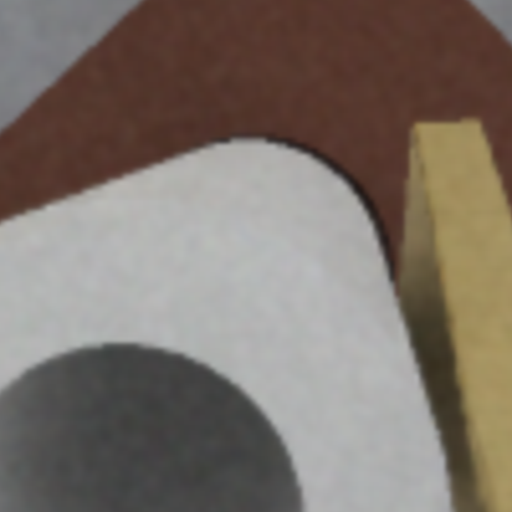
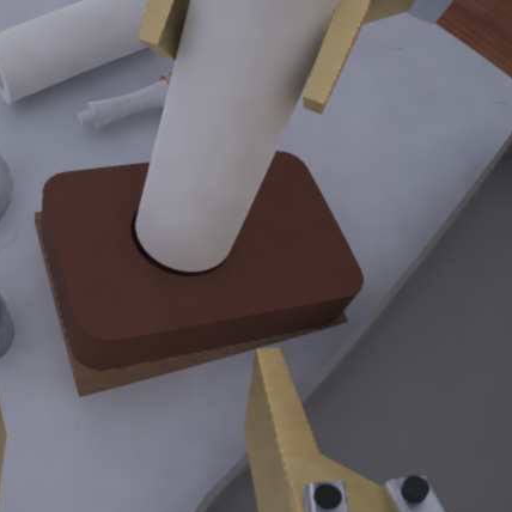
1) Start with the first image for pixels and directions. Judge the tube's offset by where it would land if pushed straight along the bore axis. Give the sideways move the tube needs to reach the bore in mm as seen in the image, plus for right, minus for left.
+1 mm
